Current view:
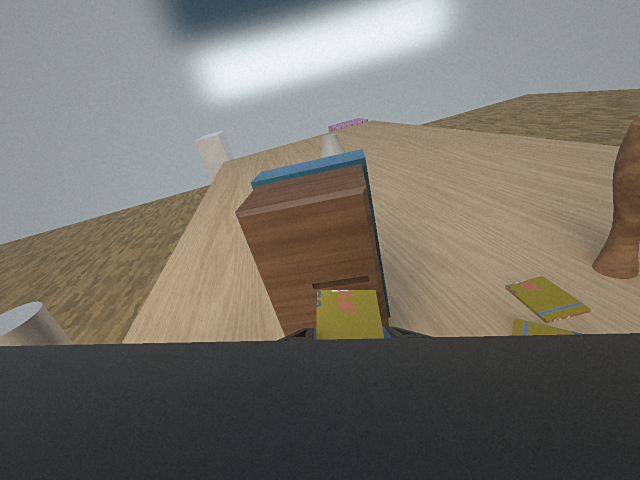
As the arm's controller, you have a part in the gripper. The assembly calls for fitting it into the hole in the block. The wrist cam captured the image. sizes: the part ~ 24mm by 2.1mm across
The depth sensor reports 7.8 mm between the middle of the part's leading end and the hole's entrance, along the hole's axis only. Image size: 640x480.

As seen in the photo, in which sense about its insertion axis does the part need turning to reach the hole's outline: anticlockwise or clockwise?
anticlockwise
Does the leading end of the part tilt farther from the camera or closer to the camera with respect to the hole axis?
closer
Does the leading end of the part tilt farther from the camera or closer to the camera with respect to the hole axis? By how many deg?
12° closer
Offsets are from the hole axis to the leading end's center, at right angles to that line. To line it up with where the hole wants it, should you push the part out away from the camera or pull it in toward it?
Push out
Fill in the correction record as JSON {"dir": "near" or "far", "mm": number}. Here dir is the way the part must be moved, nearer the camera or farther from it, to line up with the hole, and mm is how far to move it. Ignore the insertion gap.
{"dir": "far", "mm": 1.5}
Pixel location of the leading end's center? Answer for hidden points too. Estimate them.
[346, 291]
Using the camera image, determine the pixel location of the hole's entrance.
[340, 282]
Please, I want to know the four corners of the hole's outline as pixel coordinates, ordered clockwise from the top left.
[311, 283], [368, 275], [369, 281], [313, 289]
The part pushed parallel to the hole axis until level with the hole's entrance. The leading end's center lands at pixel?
[345, 279]
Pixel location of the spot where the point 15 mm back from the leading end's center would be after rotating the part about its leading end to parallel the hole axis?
[346, 317]
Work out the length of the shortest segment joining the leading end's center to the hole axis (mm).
2.8
